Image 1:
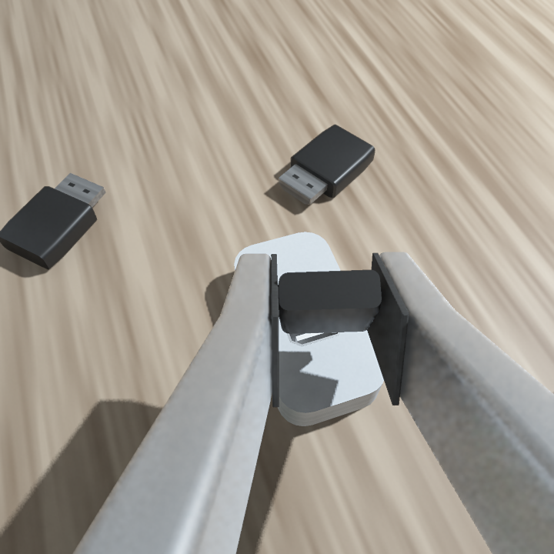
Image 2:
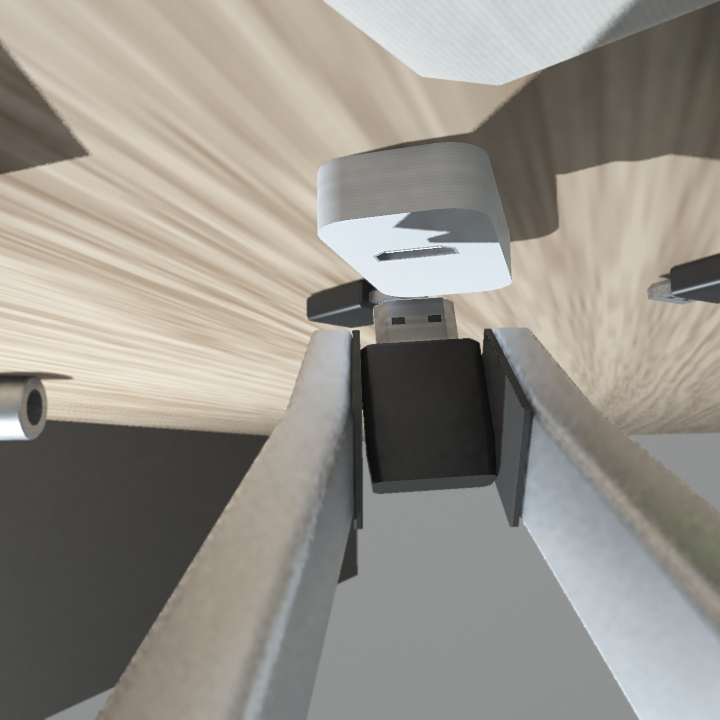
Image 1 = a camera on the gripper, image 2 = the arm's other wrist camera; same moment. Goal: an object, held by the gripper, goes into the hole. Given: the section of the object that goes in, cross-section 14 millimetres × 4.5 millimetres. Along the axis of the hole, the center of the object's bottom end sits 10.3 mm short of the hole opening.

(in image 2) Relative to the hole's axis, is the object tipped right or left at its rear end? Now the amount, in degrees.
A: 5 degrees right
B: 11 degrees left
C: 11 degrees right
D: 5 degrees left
A
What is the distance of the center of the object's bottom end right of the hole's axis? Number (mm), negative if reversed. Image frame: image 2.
-0.5
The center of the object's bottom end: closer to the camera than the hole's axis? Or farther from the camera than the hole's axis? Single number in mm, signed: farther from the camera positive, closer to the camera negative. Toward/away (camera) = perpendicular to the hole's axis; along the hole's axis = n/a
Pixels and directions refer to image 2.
-3.3
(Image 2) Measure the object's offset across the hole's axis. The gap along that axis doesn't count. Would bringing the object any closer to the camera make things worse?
Yes
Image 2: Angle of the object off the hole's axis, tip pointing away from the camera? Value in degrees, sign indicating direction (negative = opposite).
16
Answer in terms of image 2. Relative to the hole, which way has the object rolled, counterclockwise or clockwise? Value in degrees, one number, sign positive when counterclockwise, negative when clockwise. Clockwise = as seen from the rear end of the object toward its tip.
-18
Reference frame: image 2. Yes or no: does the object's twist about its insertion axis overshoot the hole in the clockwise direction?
Yes
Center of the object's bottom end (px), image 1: (323, 324)
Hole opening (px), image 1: (316, 331)
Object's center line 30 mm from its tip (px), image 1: (329, 292)
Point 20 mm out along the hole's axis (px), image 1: (322, 292)
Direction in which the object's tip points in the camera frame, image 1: [0.05, 0.28, 0.96]
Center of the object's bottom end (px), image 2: (413, 304)
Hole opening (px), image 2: (414, 253)
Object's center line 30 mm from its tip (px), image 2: (432, 471)
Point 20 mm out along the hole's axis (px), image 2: (417, 361)
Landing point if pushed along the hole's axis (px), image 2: (411, 247)
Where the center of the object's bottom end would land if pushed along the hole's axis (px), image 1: (320, 342)
